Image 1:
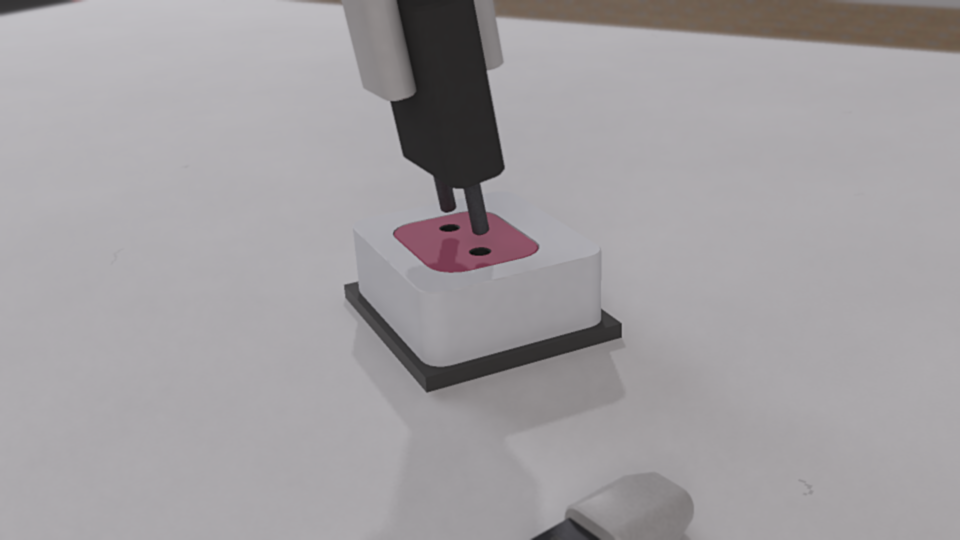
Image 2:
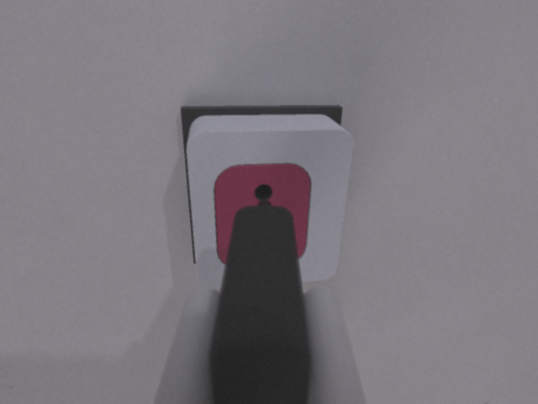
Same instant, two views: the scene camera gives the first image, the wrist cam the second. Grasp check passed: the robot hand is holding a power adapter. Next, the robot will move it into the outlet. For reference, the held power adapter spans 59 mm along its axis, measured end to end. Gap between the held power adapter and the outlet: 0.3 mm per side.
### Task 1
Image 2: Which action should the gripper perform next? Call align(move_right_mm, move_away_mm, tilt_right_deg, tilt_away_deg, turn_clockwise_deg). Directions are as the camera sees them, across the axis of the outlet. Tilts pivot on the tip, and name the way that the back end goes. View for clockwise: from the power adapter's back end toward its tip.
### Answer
align(0.6, -1.4, 8, 2, 1)

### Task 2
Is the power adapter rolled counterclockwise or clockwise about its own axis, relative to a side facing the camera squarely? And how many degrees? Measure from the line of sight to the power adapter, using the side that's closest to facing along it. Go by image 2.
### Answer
1 degree counterclockwise

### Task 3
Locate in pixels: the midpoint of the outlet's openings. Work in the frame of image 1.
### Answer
(464, 239)

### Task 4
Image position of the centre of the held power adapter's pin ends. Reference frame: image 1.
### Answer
(464, 220)

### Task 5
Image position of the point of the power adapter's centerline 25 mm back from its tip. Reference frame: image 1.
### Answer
(445, 129)

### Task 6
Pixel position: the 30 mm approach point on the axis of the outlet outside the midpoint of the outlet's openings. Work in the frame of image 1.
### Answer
(457, 127)

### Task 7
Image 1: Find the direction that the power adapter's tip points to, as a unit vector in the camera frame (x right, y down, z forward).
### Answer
[0.18, 0.87, 0.46]

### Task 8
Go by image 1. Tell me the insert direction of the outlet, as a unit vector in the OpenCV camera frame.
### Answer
[0.05, 0.91, 0.41]

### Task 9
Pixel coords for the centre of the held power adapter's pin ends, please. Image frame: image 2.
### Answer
(264, 232)

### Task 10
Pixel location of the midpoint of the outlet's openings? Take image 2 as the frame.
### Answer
(263, 219)

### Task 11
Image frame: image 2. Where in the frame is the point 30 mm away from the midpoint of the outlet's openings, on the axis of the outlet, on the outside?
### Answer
(279, 277)

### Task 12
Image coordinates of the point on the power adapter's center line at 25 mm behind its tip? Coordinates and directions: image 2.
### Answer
(263, 284)

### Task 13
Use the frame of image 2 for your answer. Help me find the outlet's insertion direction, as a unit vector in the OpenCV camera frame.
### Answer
[-0.15, -0.43, 0.89]

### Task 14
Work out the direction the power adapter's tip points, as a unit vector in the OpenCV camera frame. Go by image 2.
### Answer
[0.00, -0.43, 0.90]

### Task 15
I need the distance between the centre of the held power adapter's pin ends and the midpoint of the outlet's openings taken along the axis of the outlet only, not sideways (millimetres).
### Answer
5.7

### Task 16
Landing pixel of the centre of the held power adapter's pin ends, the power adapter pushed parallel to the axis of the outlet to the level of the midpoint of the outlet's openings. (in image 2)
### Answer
(262, 223)

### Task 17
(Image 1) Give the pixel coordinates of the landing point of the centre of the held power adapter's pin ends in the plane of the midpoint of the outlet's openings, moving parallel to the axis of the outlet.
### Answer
(465, 241)

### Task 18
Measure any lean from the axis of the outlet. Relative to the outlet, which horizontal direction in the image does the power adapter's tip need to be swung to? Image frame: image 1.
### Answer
Left

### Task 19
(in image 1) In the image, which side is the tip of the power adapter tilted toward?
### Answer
Right
